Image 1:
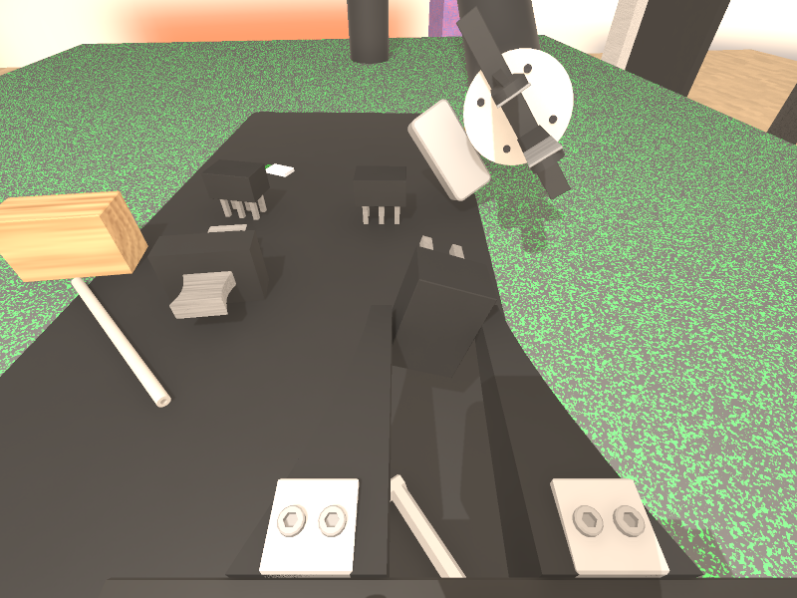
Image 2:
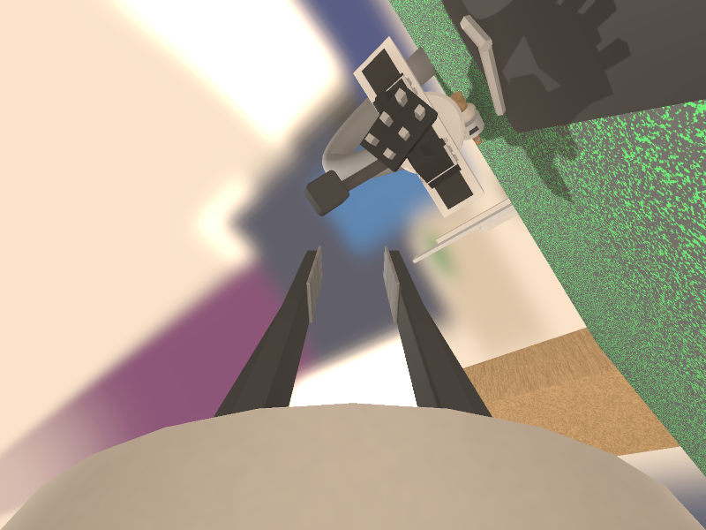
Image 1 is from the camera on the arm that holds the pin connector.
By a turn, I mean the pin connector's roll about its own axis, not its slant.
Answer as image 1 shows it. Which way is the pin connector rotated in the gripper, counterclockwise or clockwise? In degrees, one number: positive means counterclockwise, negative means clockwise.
-17
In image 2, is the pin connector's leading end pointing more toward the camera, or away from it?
toward
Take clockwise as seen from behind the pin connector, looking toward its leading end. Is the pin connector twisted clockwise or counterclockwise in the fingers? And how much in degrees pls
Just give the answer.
clockwise, 17°
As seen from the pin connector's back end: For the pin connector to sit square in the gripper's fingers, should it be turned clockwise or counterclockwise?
counterclockwise
